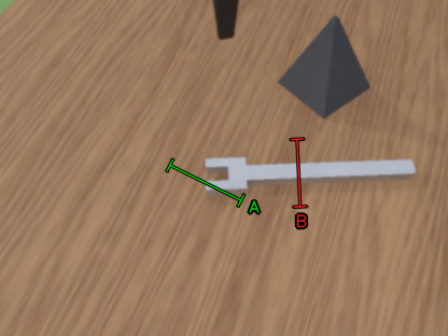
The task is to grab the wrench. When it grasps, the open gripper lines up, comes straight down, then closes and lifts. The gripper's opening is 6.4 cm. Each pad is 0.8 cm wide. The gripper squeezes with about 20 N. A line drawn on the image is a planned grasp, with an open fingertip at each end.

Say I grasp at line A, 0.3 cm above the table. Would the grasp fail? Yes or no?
Yes
